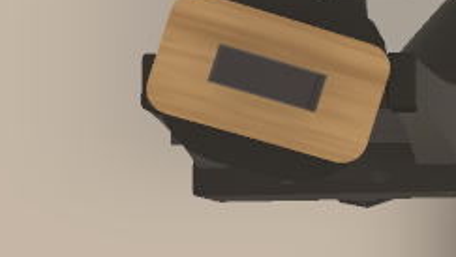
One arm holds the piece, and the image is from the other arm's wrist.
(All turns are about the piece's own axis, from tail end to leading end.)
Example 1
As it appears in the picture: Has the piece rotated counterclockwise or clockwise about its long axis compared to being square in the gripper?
clockwise
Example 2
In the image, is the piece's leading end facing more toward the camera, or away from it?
toward
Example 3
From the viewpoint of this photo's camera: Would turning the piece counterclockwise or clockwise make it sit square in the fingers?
counterclockwise
